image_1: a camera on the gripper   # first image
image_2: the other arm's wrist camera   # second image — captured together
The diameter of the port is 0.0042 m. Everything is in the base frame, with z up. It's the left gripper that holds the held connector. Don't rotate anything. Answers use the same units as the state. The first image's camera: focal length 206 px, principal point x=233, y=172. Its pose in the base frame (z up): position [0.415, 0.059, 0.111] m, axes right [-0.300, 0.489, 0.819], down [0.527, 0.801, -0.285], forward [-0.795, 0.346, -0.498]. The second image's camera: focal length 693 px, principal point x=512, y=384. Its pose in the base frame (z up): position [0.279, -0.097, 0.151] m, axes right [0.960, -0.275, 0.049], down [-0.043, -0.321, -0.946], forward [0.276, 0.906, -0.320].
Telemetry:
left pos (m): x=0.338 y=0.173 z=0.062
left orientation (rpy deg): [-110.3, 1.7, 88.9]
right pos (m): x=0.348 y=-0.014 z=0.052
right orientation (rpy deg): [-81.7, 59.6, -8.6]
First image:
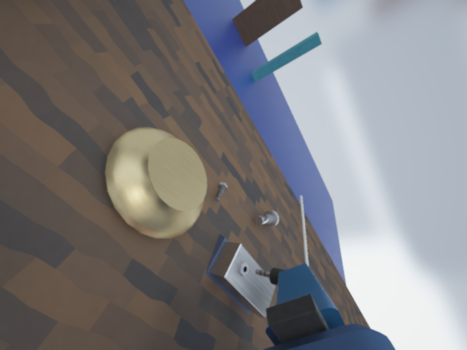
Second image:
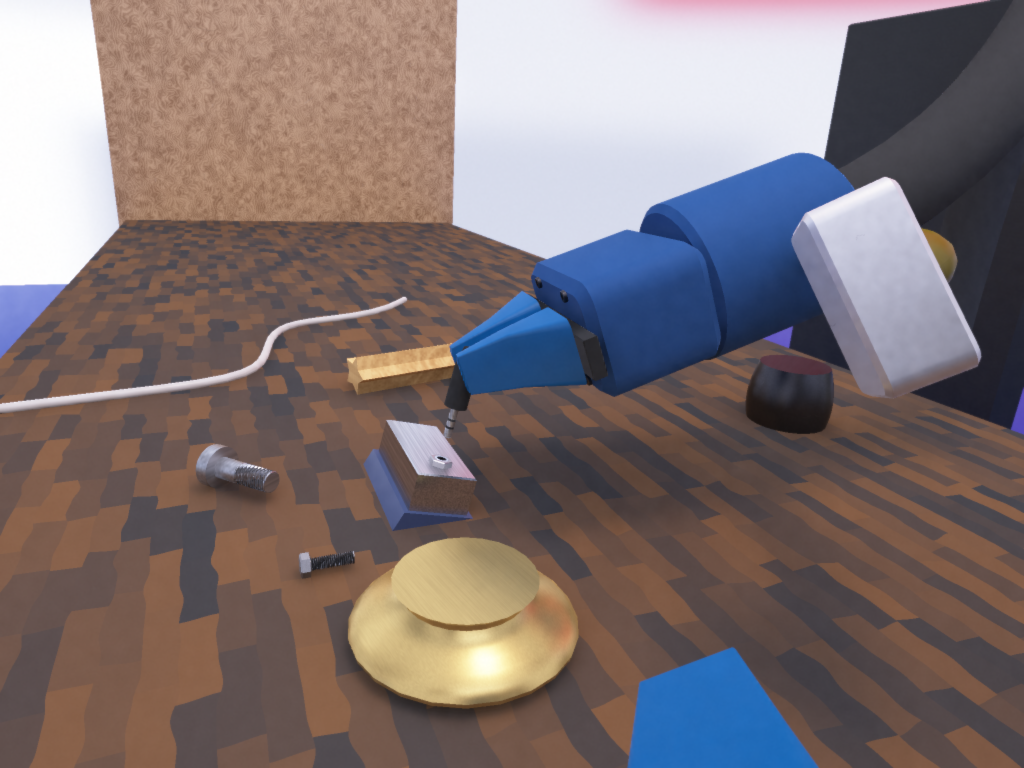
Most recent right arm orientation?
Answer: [-81.7, 59.6, -8.6]
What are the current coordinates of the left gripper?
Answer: x=0.338 y=0.173 z=0.062
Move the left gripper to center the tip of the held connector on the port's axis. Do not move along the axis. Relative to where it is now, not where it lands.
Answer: x=0.000 y=0.000 z=0.000
